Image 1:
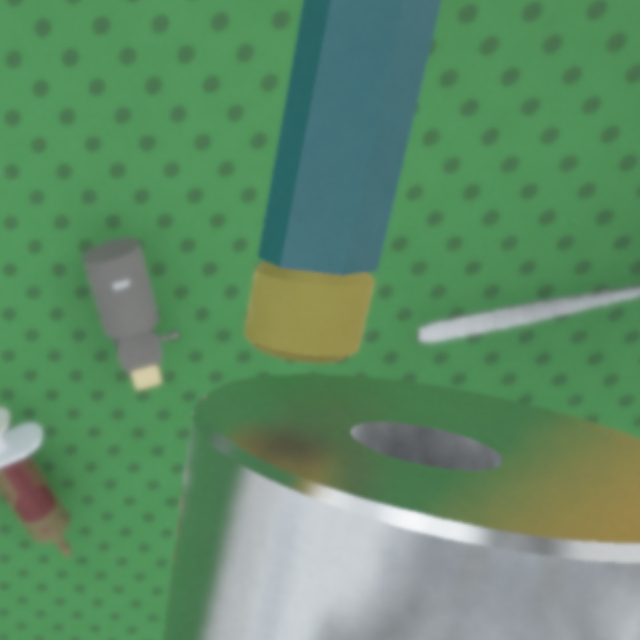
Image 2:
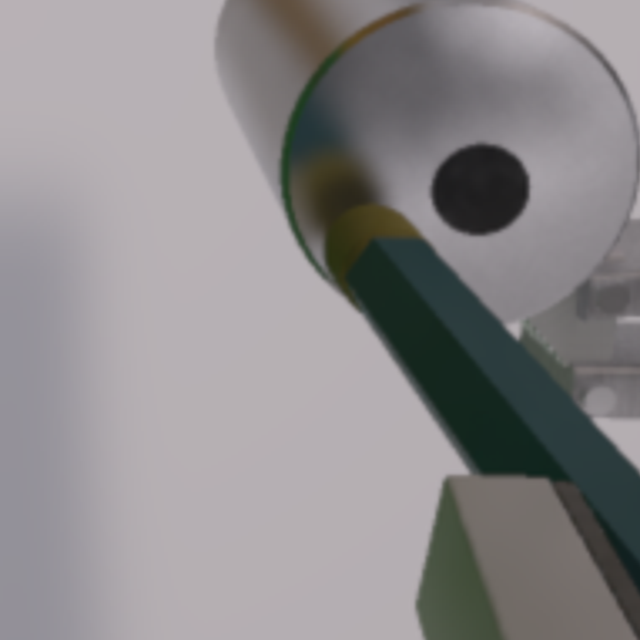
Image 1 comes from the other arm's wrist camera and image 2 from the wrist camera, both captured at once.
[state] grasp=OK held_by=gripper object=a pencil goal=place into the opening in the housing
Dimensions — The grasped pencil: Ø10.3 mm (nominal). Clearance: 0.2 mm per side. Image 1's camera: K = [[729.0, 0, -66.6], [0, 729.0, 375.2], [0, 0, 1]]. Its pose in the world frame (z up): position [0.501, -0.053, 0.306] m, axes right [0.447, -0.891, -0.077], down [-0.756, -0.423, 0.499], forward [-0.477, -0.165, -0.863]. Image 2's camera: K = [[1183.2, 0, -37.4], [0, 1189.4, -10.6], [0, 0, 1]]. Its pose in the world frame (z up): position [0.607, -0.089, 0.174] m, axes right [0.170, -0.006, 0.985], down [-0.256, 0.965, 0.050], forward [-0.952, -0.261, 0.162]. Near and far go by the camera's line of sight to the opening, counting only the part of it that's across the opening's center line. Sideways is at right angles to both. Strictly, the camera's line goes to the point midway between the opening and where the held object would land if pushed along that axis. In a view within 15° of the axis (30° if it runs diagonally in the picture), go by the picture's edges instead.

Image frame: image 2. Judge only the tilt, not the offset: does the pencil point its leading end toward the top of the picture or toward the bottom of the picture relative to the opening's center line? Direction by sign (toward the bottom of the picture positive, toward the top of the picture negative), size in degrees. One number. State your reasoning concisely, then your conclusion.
Leading end at x=368, y=245
50 mm back along its center line: x=599, y=537
If it were straight, that would be at x=552, y=534
The difference has a component of 1.6 px toward the bottom of the picture
At about 13.43 px/mm, that's 1.6 / 13.43 = 0.1 mm
Its rear end leans asin(0.1 / 50) = 0° that way
Final answer: 0

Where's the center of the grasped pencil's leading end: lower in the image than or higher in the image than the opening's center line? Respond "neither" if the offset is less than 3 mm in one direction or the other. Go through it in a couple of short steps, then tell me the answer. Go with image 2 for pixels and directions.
Leading end at x=368, y=245, opening at x=480, y=190
Gap along the axis ≈ 4.8 mm
Pushed straight in, it lands at x=357, y=229
Its miss has a component of 43.1 px toward the bottom of the picture
Scale that way ≈ 8.52 px/mm
Offset = 43.1 / 8.52 = 5.1 mm
Final answer: Lower

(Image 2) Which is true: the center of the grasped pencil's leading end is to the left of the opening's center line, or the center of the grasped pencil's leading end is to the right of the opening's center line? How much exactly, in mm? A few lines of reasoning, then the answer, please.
Leading end at x=368, y=245, opening at x=480, y=190
Gap along the axis ≈ 4.8 mm
Pushed straight in, it lands at x=357, y=229
Its miss has a component of 119.8 px to the left
Scale that way ≈ 9.16 px/mm
Offset = 119.8 / 9.16 = 13.1 mm
Final answer: Left, 13.1 mm

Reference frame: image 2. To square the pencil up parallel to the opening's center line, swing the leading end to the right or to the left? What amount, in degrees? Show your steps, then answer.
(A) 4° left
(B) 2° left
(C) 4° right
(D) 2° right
Leading end at x=368, y=245
50 mm back along its center line: x=599, y=537
If it were straight, that would be at x=552, y=534
The difference has a component of 48.4 px to the right
At about 15.35 px/mm, that's 48.4 / 15.35 = 3.2 mm
Its rear end leans asin(3.2 / 50) = 4° that way, so its leading end points to the left
Final answer: C
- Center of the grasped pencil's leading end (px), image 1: x=297, y=349
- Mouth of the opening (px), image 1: x=423, y=444
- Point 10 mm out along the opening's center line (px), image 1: x=450, y=328
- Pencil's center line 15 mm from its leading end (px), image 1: x=329, y=194
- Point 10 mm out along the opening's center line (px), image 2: x=513, y=223
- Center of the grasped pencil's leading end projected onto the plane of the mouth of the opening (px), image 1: x=289, y=394

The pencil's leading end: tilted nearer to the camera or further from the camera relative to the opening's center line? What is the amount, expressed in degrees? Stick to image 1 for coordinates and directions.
Further, 3°

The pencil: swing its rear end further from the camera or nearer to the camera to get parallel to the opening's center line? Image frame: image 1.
Further
